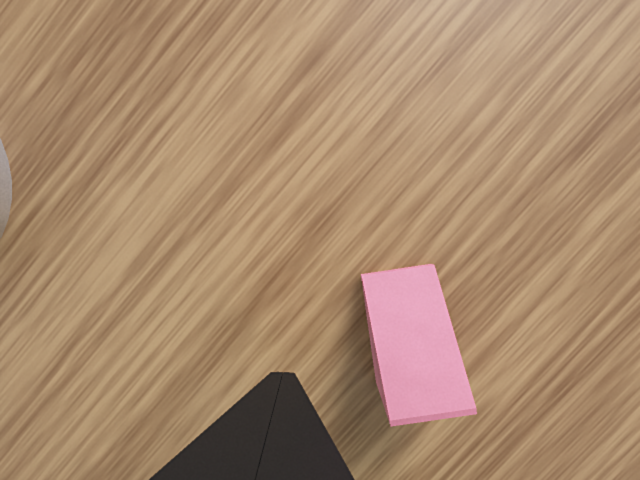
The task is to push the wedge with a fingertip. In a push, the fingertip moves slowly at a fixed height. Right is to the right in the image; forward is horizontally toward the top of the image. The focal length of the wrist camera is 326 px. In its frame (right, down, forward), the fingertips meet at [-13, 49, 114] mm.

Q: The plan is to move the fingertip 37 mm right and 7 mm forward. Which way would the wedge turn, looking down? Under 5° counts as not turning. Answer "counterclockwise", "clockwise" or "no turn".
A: no turn
